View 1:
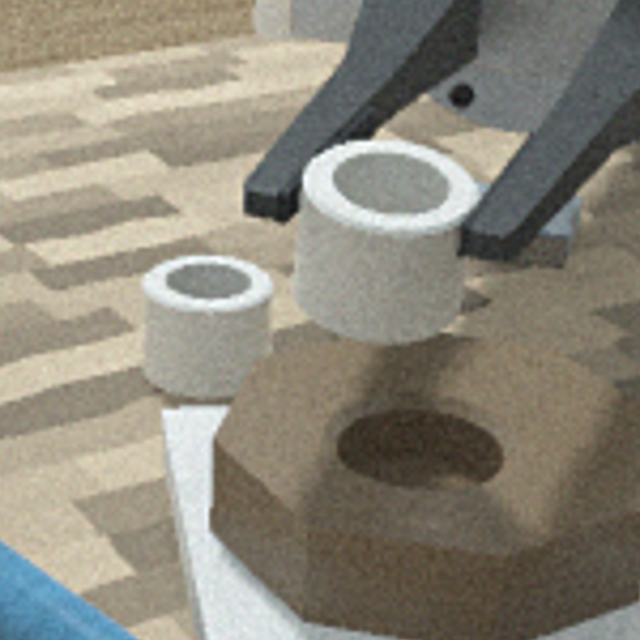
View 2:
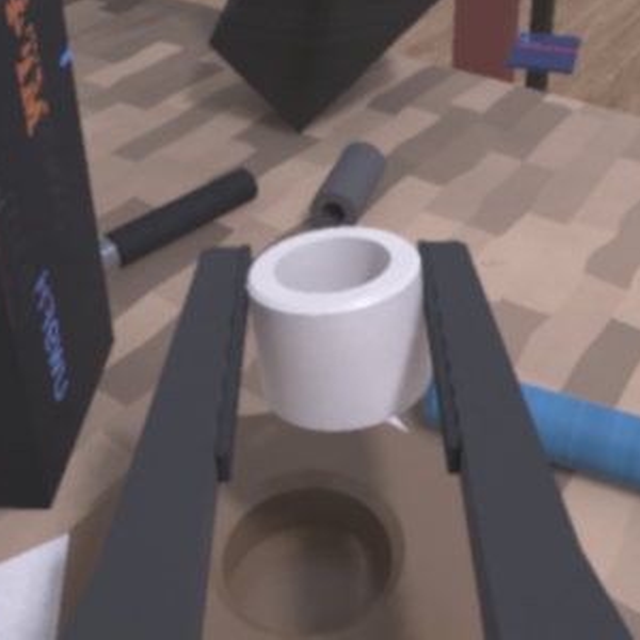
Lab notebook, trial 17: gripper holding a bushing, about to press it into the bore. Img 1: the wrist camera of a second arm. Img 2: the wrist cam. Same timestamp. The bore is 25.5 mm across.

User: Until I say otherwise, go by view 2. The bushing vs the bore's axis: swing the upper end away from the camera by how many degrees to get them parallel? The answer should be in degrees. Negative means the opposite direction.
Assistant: -9
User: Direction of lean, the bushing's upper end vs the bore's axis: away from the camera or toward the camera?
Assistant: away
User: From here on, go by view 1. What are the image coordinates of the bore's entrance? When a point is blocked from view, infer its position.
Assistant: (421, 439)
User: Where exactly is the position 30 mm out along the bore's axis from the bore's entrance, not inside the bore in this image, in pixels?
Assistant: (437, 257)
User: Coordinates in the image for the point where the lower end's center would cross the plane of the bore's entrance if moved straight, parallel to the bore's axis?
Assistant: (365, 452)
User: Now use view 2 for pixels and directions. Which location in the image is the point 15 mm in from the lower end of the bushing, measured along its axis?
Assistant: (335, 284)
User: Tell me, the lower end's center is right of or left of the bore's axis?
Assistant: right
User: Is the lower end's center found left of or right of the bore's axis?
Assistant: right
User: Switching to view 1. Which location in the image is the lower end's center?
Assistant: (376, 292)
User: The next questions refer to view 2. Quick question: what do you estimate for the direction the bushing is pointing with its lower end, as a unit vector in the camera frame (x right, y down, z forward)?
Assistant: [0.11, 0.94, 0.32]
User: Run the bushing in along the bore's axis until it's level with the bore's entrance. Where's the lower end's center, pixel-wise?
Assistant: (349, 505)
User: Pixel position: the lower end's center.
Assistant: (347, 377)
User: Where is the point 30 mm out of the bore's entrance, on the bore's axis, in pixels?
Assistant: (300, 394)
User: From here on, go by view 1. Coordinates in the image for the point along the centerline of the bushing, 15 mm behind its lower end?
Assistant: (388, 203)
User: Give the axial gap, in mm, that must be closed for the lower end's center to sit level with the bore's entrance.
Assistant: 26 mm
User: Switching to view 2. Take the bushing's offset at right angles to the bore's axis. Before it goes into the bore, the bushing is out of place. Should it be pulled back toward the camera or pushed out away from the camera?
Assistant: Pulled back
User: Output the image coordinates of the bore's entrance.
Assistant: (307, 546)
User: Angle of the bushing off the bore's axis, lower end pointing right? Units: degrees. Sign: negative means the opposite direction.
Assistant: 6
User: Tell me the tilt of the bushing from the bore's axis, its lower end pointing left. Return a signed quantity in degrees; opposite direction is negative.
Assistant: -6
